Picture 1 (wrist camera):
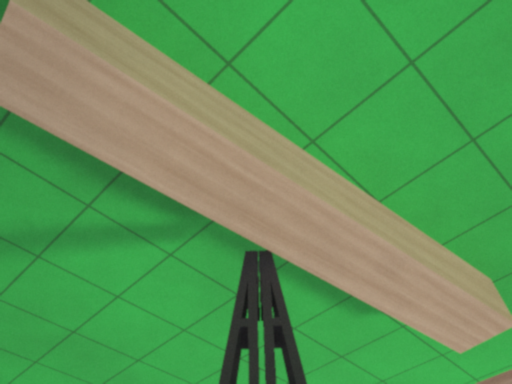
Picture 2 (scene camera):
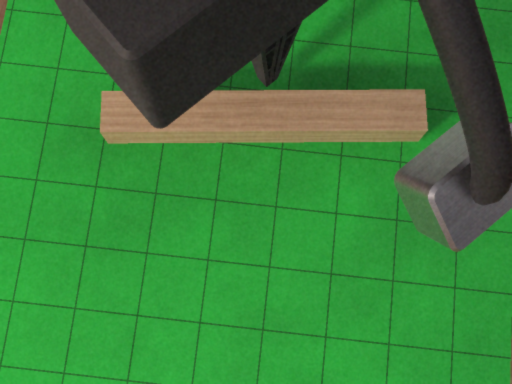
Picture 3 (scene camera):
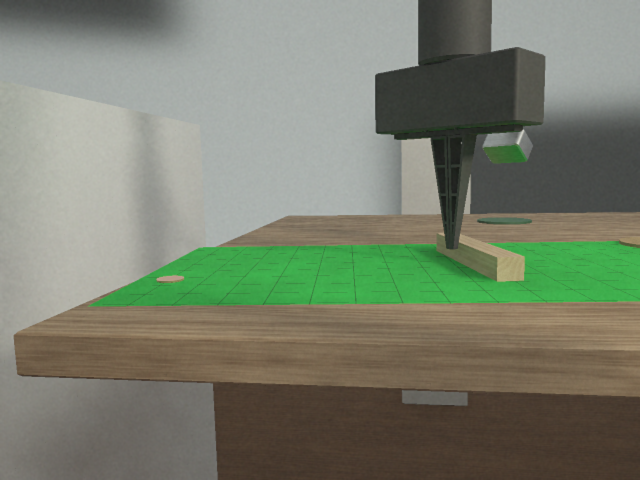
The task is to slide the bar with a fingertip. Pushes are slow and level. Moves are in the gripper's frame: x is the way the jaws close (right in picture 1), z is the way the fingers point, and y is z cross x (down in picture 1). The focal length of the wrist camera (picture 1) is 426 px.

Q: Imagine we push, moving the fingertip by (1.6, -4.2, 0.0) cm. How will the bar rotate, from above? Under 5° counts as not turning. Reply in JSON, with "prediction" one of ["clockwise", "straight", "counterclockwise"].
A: {"prediction": "clockwise"}

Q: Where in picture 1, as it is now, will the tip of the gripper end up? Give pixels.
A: (316, 147)

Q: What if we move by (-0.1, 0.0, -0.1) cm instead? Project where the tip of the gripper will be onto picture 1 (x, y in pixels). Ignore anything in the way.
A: (256, 262)

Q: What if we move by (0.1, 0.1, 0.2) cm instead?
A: (262, 257)

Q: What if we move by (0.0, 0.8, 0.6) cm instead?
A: (258, 262)

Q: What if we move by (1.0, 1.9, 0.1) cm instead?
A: (288, 293)
